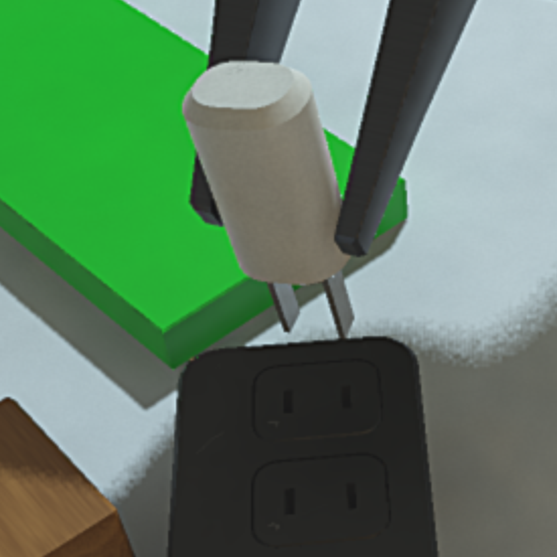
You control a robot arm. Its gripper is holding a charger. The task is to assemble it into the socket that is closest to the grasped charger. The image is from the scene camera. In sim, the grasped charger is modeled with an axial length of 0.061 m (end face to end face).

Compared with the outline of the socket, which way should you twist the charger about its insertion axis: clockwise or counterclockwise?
Twist it counterclockwise.
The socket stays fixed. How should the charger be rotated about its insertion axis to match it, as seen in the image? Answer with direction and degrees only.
counterclockwise 21 degrees
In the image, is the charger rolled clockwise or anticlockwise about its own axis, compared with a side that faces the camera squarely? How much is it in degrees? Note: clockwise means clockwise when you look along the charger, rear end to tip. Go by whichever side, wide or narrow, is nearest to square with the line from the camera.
Clockwise, 32 degrees
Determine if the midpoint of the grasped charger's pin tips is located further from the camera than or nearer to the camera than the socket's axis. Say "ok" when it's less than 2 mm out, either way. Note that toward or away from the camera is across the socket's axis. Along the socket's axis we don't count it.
Further
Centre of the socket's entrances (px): (317, 399)
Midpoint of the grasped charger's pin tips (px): (319, 326)
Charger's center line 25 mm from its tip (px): (291, 237)
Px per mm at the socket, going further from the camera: 3.3
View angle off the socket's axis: 43 degrees
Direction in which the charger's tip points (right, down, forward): [0.12, 0.61, 0.79]
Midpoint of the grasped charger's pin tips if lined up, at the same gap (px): (309, 353)
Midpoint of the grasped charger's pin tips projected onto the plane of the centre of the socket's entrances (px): (327, 372)
